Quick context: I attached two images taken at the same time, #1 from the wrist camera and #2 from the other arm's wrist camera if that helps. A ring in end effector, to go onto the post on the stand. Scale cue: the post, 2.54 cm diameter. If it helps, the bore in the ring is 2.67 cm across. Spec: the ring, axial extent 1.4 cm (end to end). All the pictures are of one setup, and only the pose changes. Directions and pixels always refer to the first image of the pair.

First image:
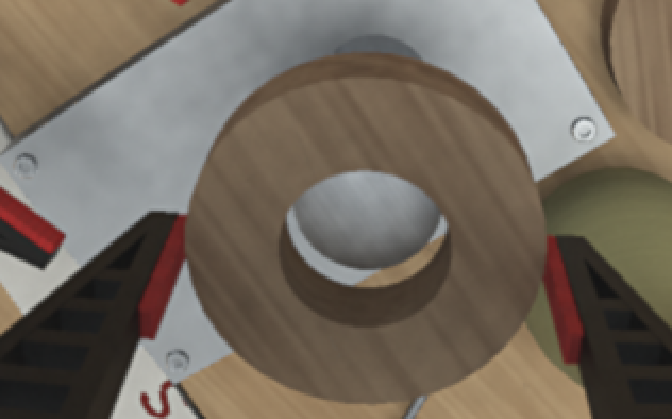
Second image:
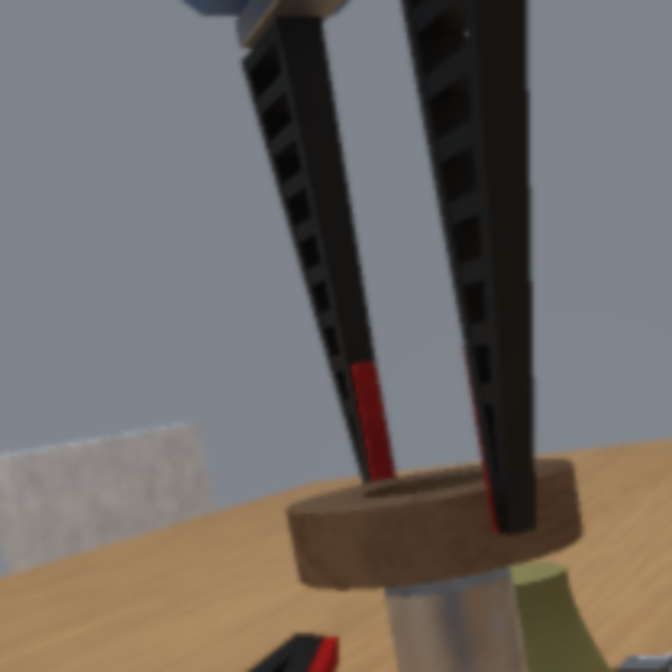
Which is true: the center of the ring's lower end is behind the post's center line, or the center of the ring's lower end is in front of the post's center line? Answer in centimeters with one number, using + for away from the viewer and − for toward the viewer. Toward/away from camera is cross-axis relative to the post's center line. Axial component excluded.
0.00

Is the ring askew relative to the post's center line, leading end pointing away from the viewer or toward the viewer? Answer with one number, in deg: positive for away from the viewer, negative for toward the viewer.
0
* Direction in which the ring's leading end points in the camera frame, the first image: [-0.01, -0.35, 0.94]
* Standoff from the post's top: 0.52 cm

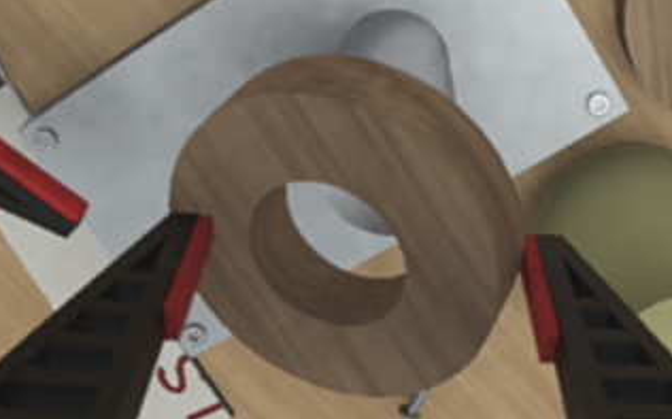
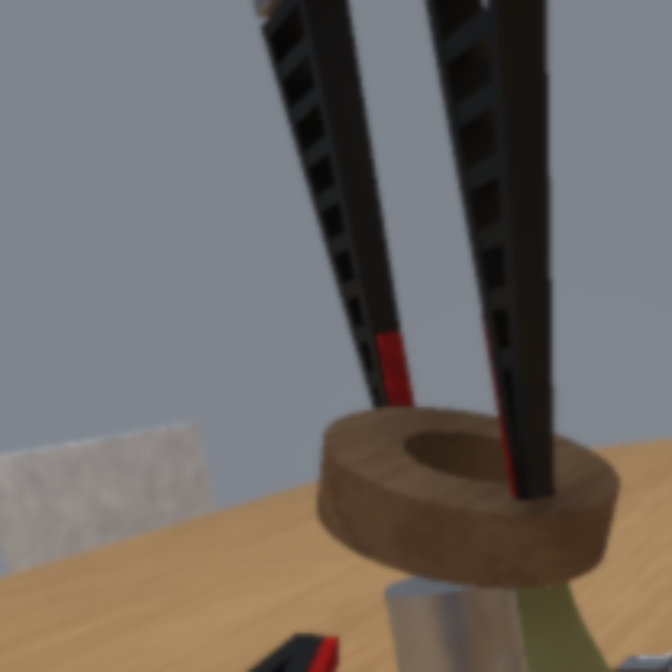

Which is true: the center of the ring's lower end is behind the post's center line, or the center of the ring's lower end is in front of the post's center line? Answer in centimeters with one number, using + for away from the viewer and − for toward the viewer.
0.31

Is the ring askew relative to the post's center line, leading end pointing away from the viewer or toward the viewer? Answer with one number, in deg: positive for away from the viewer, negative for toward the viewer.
-10
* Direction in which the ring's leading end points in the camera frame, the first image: [0.35, -0.47, 0.81]
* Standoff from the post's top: 1.10 cm

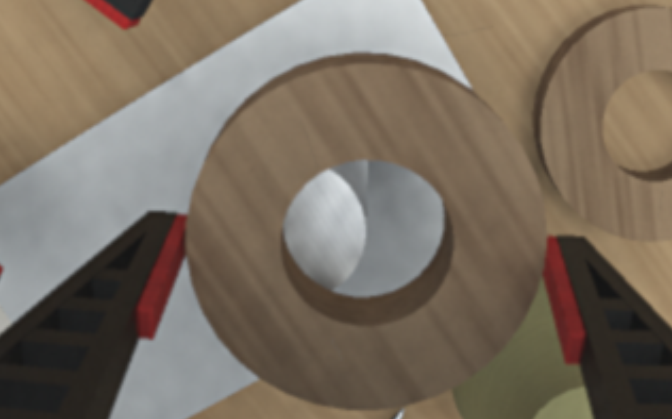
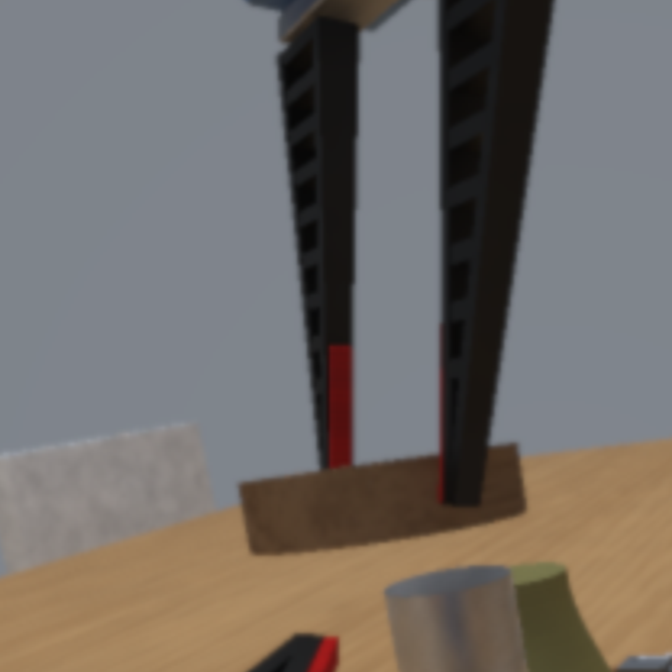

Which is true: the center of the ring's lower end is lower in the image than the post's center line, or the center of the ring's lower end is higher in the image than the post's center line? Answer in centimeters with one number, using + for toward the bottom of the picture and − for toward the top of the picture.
-0.43

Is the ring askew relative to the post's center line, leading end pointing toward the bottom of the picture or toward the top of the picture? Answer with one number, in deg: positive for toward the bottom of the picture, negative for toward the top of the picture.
-3
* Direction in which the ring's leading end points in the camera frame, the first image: [-0.08, -0.21, 0.97]
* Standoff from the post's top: 1.02 cm

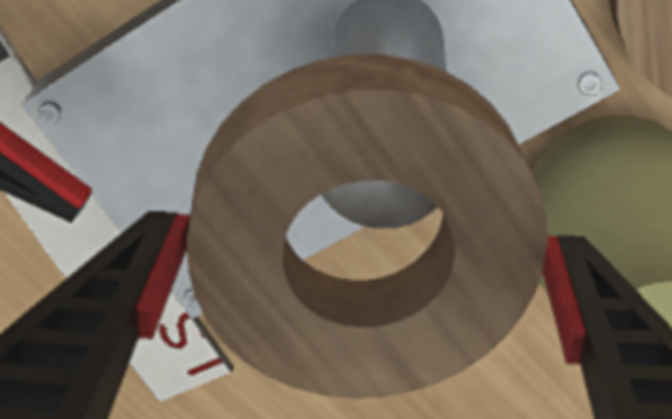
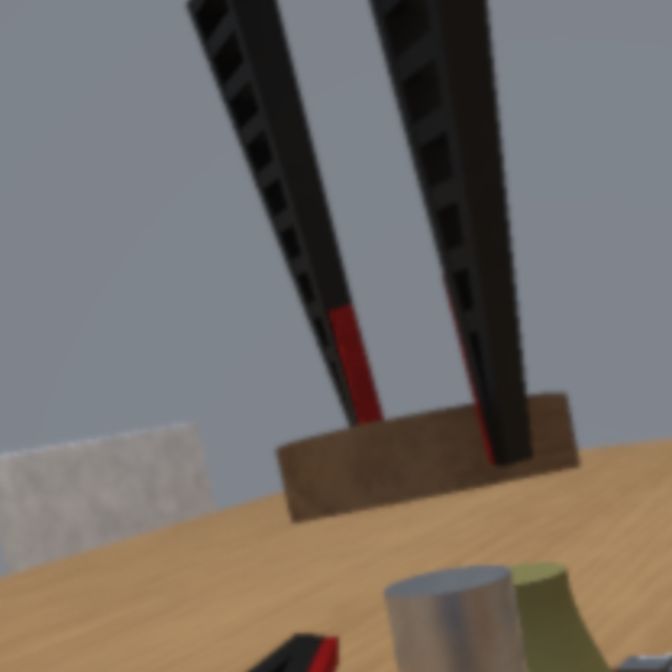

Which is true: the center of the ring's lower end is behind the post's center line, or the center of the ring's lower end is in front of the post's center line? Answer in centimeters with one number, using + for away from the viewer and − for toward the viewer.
-0.03

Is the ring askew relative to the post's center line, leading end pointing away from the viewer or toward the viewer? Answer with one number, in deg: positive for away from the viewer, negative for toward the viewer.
-1
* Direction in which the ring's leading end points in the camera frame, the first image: [-0.11, -0.45, 0.89]
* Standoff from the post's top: 1.72 cm

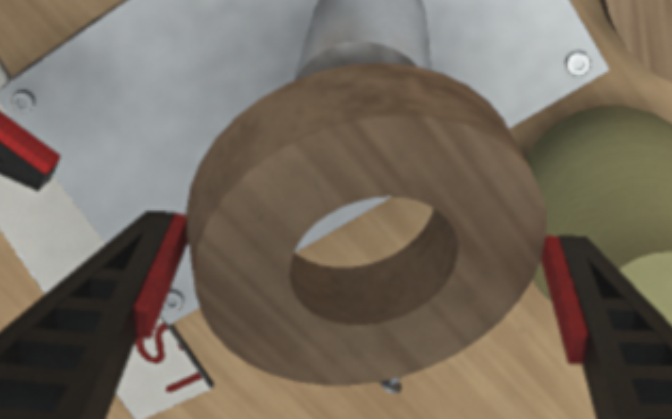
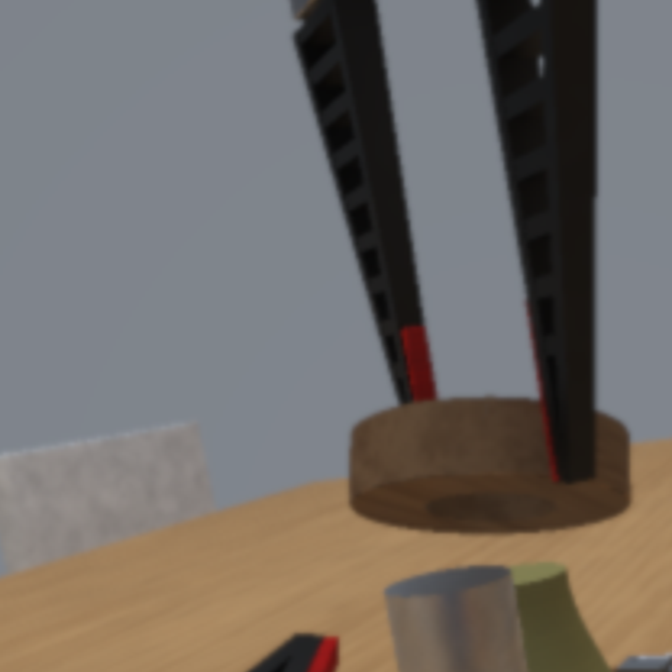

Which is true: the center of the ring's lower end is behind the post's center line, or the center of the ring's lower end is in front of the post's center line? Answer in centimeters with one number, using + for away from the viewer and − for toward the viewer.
1.19

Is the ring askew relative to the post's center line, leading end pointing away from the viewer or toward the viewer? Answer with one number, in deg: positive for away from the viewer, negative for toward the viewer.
-16
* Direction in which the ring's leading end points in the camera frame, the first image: [-0.23, -0.60, 0.77]
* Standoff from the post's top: 1.21 cm
